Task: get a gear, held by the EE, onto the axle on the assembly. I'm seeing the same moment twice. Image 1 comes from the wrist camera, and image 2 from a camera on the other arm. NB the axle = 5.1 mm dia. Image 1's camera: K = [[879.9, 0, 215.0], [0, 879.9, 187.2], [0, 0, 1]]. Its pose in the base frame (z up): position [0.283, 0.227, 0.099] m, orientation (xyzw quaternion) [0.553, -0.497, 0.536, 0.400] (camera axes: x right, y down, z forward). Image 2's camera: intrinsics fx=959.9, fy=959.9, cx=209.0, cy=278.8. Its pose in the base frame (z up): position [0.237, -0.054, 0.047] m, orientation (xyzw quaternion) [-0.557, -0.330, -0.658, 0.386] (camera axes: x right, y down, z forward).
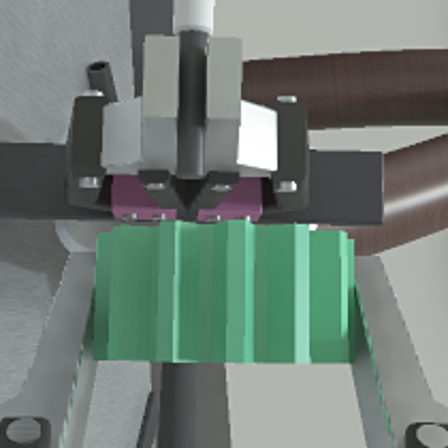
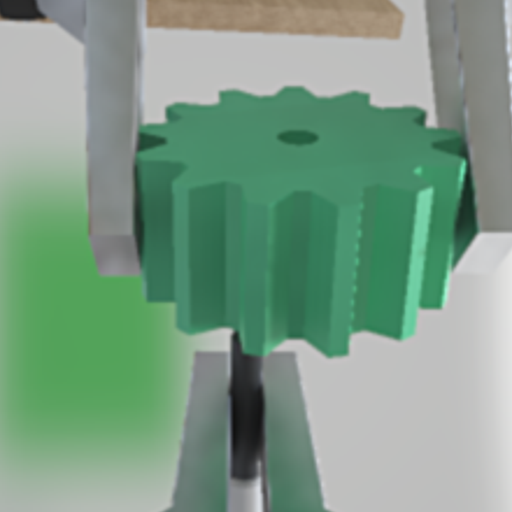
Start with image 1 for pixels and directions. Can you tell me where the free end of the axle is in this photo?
(190, 176)
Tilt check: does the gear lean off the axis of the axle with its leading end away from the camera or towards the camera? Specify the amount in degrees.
0°
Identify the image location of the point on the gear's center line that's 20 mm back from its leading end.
(223, 351)
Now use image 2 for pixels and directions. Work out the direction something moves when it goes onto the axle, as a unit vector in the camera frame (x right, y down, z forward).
[0.00, 0.87, 0.49]
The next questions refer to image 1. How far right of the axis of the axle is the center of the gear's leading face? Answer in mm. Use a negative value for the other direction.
7
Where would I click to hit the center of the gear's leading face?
(225, 238)
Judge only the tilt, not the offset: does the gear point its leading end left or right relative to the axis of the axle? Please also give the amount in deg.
0°
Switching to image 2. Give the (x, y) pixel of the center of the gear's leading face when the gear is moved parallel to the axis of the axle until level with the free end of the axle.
(288, 336)
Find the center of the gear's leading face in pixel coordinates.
(291, 273)
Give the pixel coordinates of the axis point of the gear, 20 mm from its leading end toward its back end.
(297, 149)
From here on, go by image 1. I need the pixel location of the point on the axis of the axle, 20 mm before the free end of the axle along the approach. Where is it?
(187, 286)
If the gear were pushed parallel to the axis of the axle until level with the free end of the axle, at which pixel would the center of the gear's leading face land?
(225, 177)
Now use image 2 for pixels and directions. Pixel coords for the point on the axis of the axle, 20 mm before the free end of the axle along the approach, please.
(249, 221)
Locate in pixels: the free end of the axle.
(247, 336)
